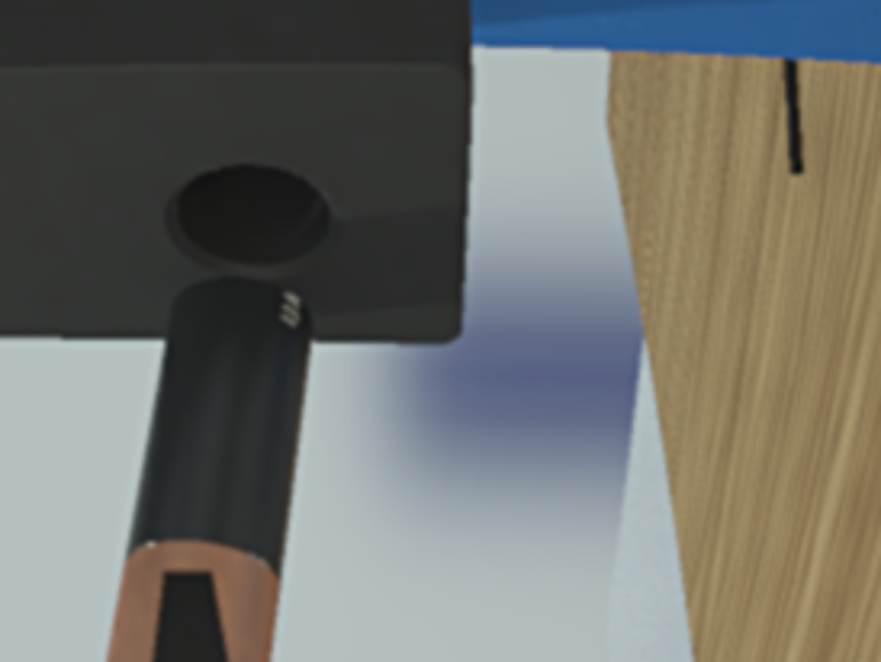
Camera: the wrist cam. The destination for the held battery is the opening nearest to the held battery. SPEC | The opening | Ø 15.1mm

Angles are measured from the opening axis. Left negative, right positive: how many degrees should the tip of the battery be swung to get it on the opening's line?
-3°

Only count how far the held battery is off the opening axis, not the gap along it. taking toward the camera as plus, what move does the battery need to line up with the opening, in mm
+8.6 mm

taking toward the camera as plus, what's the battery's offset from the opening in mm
-8.6 mm
